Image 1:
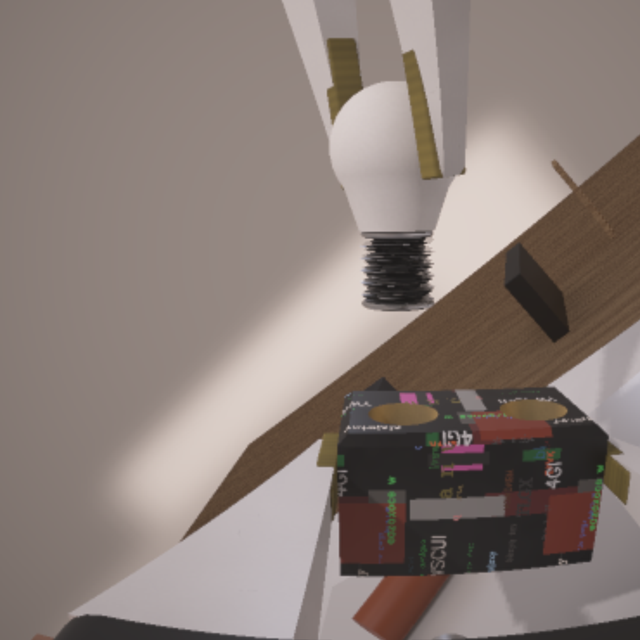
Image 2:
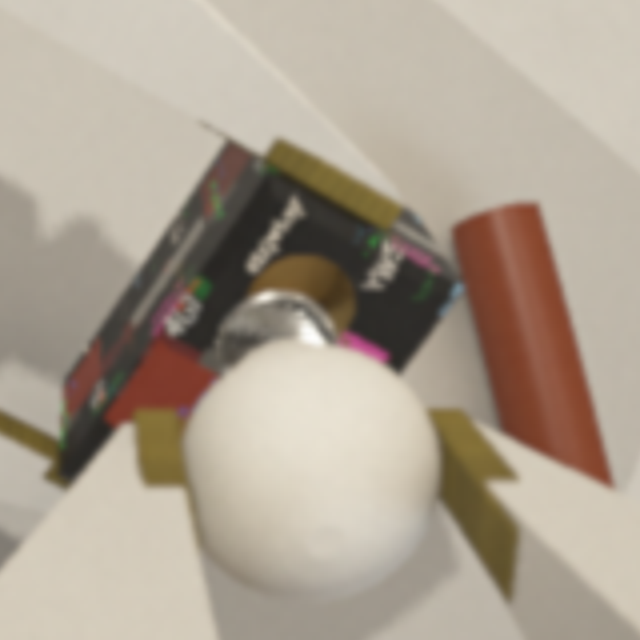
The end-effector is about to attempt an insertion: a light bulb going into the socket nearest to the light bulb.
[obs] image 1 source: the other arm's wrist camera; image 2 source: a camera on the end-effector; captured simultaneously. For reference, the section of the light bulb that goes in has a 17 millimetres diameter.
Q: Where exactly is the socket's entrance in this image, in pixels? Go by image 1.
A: (403, 413)
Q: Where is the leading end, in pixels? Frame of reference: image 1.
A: (397, 305)
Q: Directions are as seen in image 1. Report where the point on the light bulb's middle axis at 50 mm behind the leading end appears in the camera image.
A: (394, 85)
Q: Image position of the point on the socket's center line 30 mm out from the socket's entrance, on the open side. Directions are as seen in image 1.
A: (404, 296)
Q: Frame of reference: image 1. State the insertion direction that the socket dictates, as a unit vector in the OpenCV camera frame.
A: [0.00, 1.00, 0.04]
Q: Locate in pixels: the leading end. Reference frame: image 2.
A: (276, 345)
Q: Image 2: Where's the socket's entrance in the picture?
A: (300, 306)
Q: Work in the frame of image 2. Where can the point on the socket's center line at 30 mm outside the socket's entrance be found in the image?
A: (329, 391)
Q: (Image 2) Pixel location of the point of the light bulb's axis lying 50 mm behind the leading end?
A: (326, 539)
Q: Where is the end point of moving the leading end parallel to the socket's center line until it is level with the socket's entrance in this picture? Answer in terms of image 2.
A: (254, 266)
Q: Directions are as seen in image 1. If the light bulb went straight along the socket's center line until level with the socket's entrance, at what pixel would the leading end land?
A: (396, 427)
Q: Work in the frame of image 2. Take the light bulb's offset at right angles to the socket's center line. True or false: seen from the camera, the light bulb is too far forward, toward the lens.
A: True
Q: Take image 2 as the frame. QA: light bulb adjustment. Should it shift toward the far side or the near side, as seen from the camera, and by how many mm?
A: Far side, 9.1 mm
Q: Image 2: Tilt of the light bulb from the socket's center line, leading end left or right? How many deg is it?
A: 0°
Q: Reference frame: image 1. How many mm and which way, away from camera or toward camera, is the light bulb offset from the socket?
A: 10.3 mm toward the camera.
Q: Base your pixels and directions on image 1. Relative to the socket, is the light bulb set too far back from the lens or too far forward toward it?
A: Too far forward toward the lens, 10.3 mm.
